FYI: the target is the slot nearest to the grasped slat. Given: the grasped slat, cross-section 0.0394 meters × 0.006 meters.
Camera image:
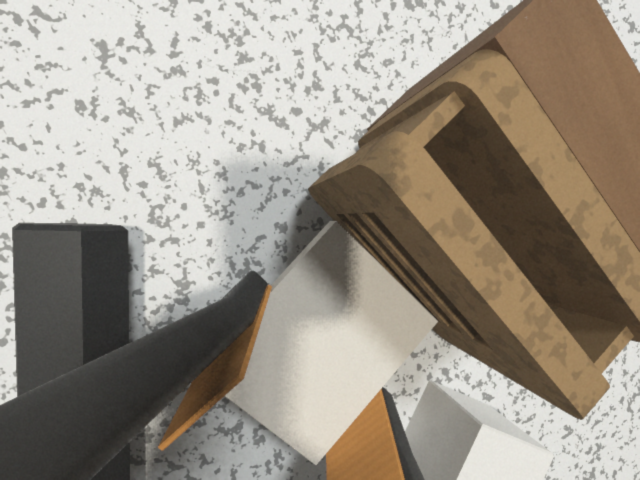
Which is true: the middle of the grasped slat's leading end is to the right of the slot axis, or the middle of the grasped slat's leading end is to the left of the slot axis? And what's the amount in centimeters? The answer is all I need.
0.03 cm left

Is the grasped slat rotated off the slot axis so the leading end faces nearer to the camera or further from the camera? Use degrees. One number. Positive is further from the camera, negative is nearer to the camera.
-1.3

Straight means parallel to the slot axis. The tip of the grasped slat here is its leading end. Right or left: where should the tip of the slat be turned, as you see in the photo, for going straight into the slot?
right
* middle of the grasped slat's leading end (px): [385, 271]
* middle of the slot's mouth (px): [389, 269]
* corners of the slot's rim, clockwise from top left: [336, 214], [343, 213], [440, 322], [427, 316]
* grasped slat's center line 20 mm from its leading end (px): [335, 328]
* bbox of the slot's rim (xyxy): [336, 213, 440, 322]
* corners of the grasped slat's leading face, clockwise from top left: [330, 220], [336, 220], [438, 321], [426, 315]
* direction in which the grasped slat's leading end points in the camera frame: [0.67, -0.74, 0.09]
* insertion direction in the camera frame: [0.71, -0.70, 0.10]
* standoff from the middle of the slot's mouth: 0.13 cm
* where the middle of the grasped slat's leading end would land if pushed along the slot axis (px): [388, 268]
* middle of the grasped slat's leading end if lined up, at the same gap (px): [385, 272]
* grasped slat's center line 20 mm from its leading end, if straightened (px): [332, 325]
